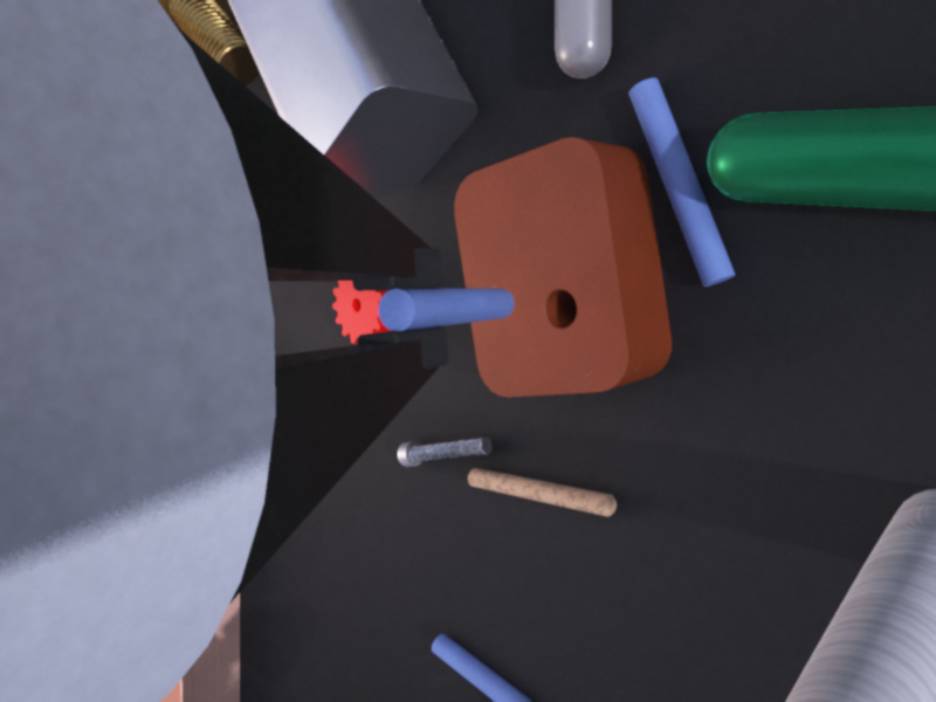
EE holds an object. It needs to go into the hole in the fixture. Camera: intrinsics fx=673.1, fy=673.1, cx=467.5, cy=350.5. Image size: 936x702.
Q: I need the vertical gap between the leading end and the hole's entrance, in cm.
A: 1.4 cm
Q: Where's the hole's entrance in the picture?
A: (560, 309)
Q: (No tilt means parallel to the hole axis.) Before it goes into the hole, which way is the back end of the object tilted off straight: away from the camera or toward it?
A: The back end is tilted 20° toward the camera.
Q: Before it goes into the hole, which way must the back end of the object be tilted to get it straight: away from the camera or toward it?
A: The back end must be tilted 20° away from the camera.
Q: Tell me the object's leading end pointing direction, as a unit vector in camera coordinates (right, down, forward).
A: [0.40, -0.09, 0.91]
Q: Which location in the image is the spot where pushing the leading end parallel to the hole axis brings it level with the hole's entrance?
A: (532, 299)
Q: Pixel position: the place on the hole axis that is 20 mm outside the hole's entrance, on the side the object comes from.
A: (512, 315)
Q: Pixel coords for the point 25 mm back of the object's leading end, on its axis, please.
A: (461, 306)
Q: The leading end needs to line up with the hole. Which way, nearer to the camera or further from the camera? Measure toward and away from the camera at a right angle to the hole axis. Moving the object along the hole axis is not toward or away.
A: nearer
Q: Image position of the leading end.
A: (500, 303)
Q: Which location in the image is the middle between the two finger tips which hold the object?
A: (426, 308)
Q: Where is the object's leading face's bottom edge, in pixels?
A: (501, 318)
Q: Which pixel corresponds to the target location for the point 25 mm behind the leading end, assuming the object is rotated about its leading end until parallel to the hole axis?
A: (431, 311)
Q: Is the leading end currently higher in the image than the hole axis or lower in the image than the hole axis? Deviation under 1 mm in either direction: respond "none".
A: higher
